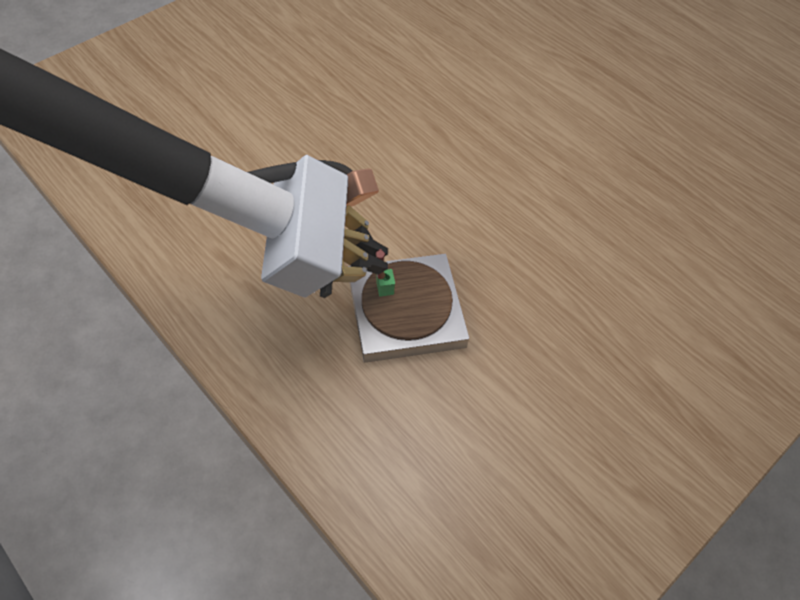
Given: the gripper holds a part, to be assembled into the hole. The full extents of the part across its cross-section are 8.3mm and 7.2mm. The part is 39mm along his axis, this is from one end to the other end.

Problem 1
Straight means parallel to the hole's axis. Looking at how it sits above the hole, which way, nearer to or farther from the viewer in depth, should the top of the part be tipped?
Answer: Away from the viewer

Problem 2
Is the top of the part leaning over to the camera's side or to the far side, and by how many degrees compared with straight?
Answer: To the camera's side, 5 degrees.

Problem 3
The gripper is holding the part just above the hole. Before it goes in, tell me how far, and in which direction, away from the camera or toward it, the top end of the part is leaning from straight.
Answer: 5 degrees, toward the camera

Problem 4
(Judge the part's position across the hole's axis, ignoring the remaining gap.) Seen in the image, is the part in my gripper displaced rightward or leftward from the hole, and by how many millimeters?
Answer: Leftward, 4.7 mm
